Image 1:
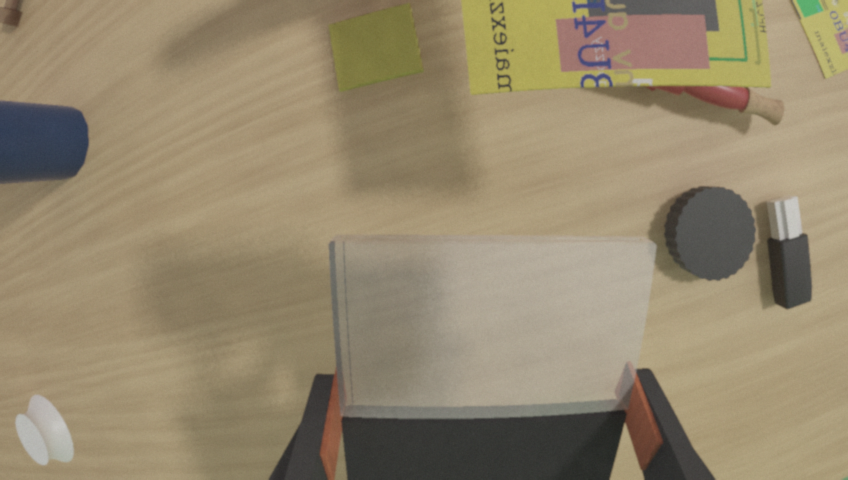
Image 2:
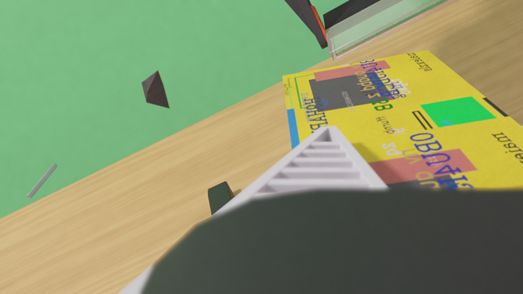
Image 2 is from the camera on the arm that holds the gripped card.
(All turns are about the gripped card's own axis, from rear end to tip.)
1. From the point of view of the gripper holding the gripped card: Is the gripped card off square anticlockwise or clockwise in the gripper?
Anticlockwise
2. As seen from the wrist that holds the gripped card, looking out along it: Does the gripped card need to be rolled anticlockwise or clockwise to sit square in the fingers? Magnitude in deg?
11° clockwise
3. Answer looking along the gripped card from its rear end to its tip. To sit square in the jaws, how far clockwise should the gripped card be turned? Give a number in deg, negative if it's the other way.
+11
